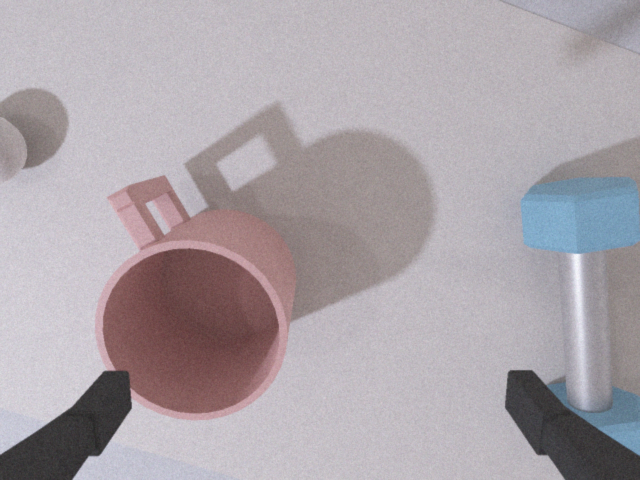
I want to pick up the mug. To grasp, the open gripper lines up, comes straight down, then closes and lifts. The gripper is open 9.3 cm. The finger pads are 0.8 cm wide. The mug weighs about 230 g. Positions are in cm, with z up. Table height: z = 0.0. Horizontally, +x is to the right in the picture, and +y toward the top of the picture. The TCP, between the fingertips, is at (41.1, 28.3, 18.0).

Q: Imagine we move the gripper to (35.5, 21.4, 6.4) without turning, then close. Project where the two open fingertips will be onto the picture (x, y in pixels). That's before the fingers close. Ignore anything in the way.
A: (117, 396) and (300, 395)

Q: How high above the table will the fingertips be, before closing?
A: 6.4 cm

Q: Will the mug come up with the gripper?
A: No.

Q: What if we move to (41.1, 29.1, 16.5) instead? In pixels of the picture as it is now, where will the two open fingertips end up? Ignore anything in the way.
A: (149, 332) and (487, 332)

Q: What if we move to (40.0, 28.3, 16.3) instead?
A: (117, 358) and (446, 358)

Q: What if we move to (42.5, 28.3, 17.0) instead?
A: (199, 369) and (543, 369)

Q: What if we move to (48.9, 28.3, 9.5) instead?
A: (393, 284) and (615, 284)

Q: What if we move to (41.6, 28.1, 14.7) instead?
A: (188, 340) and (482, 340)

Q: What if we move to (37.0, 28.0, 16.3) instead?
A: (11, 368) and (338, 367)

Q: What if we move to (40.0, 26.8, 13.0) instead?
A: (158, 354) and (420, 354)
